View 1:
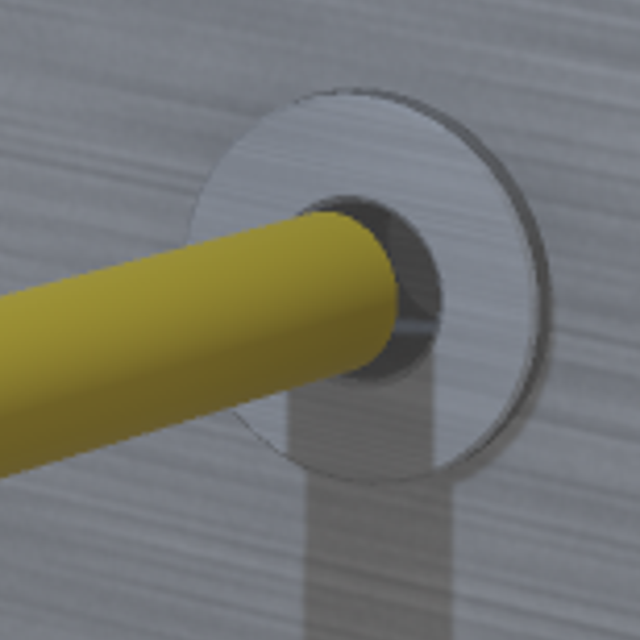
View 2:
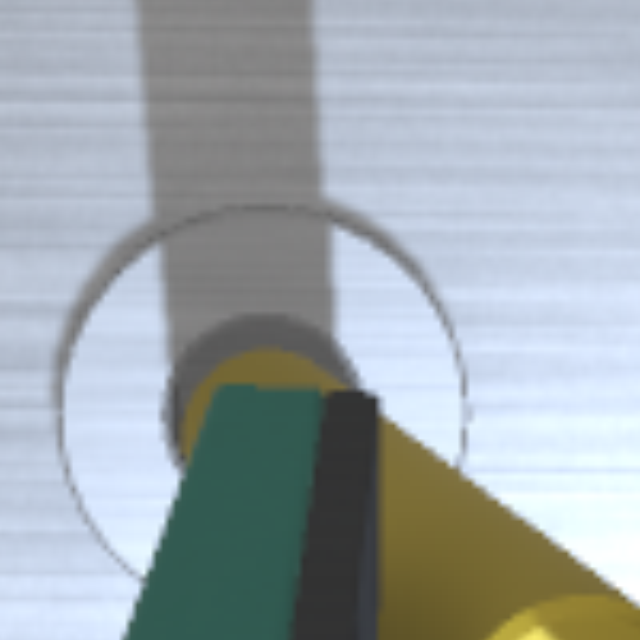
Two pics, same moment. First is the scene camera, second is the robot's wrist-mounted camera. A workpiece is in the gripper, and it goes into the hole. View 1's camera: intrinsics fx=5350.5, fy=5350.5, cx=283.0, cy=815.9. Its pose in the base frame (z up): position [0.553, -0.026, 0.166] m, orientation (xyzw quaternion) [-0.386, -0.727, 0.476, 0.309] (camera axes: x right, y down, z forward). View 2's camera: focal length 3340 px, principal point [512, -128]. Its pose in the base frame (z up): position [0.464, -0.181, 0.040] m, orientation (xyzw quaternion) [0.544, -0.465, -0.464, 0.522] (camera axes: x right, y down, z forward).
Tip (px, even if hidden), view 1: [337, 290]
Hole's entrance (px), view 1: [355, 292]
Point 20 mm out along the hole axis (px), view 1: [217, 354]
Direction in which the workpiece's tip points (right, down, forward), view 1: [0.59, -0.24, 0.77]
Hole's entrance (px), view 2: [263, 414]
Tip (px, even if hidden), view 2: [264, 432]
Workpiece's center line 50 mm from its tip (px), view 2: [418, 577]
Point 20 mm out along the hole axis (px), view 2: [263, 461]
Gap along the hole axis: 2.8 mm
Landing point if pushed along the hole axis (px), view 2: [264, 426]
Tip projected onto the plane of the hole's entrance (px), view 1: [355, 282]

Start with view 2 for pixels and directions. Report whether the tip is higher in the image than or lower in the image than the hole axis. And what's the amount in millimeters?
Lower, 0.8 mm

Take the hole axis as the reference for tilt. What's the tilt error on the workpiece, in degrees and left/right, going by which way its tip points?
9° left
